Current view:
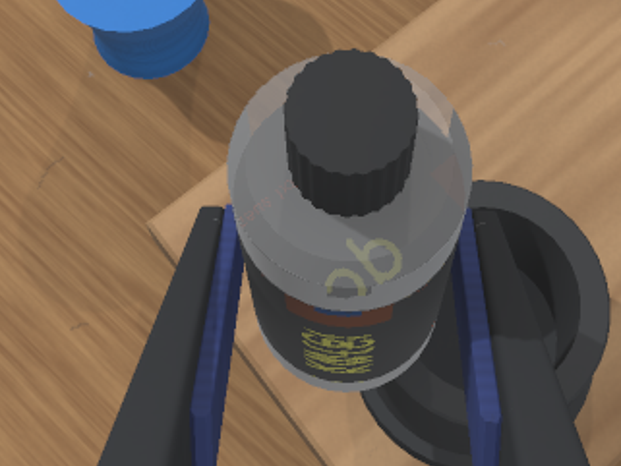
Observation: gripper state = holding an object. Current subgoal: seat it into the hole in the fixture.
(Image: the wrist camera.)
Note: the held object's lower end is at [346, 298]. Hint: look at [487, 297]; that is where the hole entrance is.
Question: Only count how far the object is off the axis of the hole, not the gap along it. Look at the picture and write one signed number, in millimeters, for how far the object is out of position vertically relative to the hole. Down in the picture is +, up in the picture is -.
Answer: +1.5 mm

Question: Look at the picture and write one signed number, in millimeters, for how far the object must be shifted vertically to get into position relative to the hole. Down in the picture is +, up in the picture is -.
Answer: -1.5 mm

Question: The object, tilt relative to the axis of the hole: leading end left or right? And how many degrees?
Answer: 0°

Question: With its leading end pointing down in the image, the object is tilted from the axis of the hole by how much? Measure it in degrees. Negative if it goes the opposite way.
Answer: 0

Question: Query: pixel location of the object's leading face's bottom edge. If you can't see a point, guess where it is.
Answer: [346, 379]

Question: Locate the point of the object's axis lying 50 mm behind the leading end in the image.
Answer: [349, 172]

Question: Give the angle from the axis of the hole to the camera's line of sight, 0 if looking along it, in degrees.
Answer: 16°

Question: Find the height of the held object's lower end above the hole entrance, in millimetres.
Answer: 5.4 mm

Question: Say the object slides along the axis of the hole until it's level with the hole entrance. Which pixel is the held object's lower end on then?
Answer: [346, 308]

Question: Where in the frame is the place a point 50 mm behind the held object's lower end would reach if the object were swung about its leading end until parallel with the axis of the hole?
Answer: [347, 175]
